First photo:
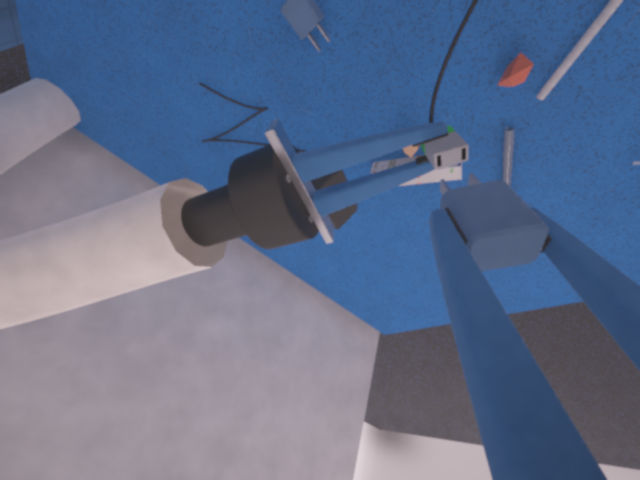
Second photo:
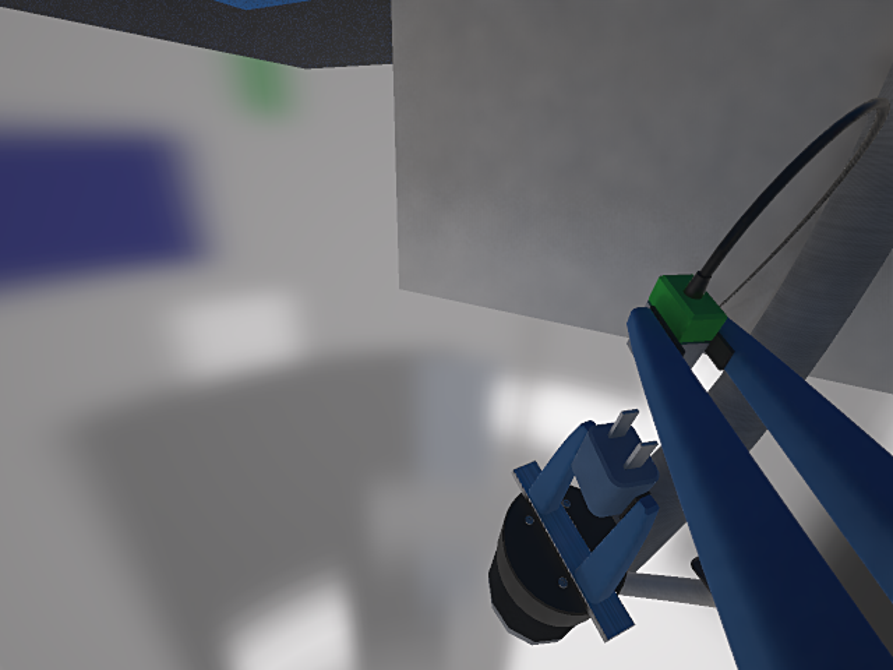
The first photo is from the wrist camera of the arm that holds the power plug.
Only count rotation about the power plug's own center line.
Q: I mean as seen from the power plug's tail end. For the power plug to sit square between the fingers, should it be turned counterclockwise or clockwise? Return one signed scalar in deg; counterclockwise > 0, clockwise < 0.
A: -13
